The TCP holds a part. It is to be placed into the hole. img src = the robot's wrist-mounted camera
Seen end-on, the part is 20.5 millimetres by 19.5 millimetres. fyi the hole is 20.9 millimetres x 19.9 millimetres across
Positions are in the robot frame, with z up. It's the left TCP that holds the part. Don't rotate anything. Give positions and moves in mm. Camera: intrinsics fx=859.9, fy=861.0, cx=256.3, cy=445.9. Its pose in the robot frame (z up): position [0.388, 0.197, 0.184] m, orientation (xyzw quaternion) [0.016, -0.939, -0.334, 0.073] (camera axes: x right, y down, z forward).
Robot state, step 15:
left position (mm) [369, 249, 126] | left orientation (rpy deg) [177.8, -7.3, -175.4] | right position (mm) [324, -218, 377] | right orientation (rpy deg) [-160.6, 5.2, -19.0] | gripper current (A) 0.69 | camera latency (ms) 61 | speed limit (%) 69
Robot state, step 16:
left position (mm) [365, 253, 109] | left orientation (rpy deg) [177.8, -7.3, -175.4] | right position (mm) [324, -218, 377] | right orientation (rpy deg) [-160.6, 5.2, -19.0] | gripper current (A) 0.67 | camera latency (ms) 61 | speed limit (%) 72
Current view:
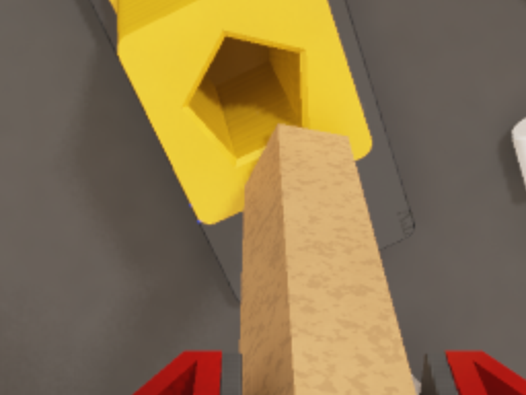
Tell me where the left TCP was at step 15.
[369, 249, 126]
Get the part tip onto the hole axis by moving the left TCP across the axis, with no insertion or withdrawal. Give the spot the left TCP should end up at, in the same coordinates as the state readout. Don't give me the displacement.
[375, 240, 109]
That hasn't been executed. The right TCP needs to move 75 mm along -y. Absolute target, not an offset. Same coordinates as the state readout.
[324, -293, 377]
